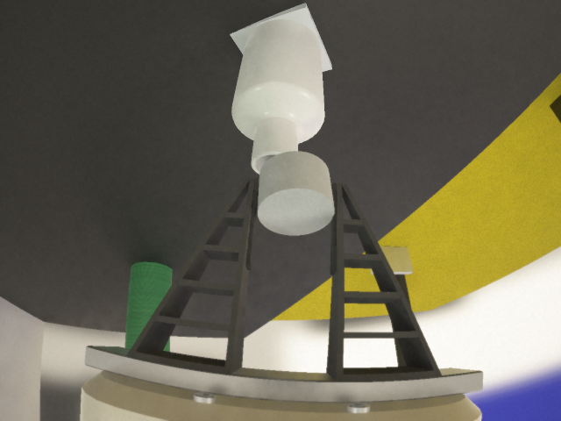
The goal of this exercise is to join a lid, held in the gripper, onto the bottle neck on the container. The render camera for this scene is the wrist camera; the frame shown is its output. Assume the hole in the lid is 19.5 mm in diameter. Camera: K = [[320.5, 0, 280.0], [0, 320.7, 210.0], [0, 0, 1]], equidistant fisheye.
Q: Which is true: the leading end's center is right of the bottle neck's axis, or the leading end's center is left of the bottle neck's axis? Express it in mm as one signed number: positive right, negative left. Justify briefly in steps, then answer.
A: Leading end at [294, 176], bottle neck at [274, 166]
Gap along the axis ≈ 13.5 mm
Pushed straight on, it lands at [295, 144]
Its miss has a component of 19.8 px right
Scale that way ≈ 2.73 px/mm
Offset = 19.8 / 2.73 = 7.3 mm
=> 7.3
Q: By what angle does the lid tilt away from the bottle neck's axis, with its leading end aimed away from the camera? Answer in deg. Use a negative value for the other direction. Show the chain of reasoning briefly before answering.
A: If it were straight, the lid would be seen about 57° from end-on
It's seen about 46° from end-on
Its back end leans 57 - 46 = 11° towards the camera, so its leading end points away from the camera
=> 11
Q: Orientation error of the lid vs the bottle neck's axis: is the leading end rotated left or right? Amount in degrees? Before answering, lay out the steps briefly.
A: Leading end at [294, 176]
10 mm back along its center line: [295, 200]
If it were straight, that would be at [293, 203]
The difference has a component of 1.6 px right
At about 3.24 px/mm, that's 1.6 / 3.24 = 0.5 mm
Its back end leans asin(0.5 / 10) = 3° that way, so its leading end points left
=> 3° left
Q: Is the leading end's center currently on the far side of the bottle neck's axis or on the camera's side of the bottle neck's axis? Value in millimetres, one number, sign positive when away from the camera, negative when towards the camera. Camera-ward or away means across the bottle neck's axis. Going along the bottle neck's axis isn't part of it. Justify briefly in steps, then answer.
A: Leading end at [294, 176], bottle neck at [274, 166]
Gap along the axis ≈ 13.5 mm
Pushed straight on, it lands at [295, 144]
Its miss has a component of 23.1 px towards the camera
Scale that way ≈ 1.62 px/mm
Offset = 23.1 / 1.62 = 14.3 mm
=> -14.3
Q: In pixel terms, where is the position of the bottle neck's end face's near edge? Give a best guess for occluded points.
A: [274, 152]
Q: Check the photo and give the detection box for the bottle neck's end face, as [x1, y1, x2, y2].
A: [251, 152, 297, 178]
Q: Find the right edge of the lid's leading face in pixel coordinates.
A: [328, 177]
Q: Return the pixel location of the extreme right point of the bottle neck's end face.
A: [297, 167]
